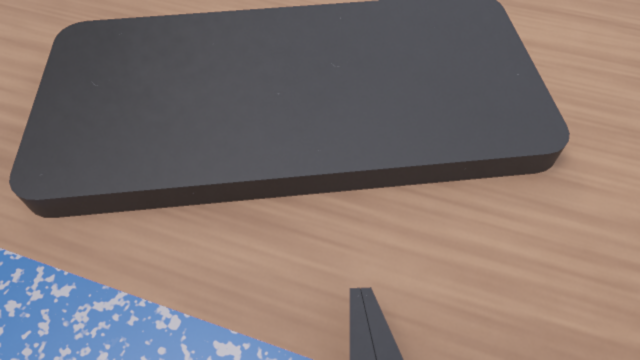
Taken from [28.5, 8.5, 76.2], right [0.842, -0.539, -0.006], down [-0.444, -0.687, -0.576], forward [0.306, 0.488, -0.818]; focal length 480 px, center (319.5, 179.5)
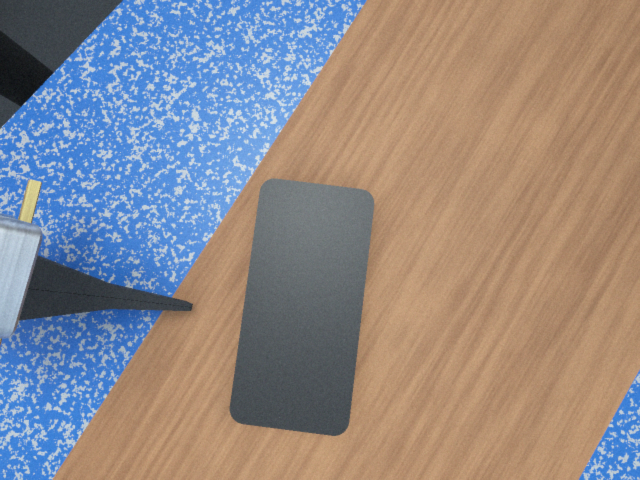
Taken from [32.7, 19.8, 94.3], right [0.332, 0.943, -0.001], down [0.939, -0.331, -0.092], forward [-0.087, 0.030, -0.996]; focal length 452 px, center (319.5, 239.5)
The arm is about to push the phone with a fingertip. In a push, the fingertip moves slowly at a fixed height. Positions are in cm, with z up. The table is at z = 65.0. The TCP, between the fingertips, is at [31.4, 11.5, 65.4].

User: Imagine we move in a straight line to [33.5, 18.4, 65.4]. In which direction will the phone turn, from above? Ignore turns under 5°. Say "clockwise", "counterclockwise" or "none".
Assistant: none

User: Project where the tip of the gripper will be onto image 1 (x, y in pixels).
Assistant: [287, 90]

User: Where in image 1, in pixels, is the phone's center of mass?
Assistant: [291, 90]
